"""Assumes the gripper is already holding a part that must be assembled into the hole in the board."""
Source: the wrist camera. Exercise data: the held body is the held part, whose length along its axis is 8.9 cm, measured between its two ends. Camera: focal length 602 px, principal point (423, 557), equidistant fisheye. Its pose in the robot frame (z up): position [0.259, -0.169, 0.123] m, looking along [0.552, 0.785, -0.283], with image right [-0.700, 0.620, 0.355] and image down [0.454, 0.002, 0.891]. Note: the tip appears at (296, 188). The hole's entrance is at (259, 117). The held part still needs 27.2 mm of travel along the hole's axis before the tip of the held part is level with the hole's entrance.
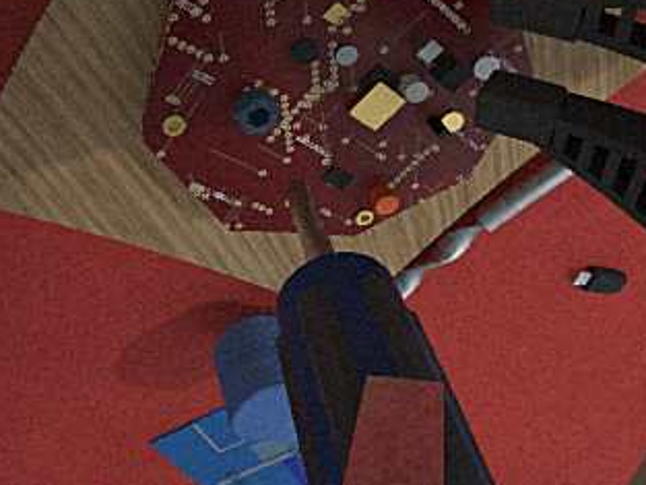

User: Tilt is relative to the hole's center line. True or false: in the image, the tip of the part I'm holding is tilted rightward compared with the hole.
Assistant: True
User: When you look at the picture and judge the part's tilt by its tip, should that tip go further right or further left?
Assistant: The tip should go further left.
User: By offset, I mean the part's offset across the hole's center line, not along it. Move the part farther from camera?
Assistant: No
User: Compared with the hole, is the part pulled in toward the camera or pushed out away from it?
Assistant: Pushed out
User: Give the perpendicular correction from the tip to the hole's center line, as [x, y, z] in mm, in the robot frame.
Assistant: [-1.0, -3.9, 0.0]
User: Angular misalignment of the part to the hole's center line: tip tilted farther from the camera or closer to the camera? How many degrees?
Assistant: farther, 10°
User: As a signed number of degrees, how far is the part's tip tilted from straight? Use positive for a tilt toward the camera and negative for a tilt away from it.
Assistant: -10°
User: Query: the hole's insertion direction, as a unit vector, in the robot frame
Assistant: [0.00, 0.00, -1.00]
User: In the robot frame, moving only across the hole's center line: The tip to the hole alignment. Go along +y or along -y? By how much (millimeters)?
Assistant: -y, 3.9 mm
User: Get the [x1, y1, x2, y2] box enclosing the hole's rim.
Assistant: [248, 107, 270, 127]
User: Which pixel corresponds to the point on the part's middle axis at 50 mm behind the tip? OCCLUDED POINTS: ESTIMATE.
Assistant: (350, 343)
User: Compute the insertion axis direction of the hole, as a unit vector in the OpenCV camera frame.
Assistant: [-0.36, -0.89, 0.28]
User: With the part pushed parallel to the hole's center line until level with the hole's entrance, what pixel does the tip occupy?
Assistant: (269, 127)
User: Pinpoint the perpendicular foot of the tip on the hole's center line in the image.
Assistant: (284, 176)
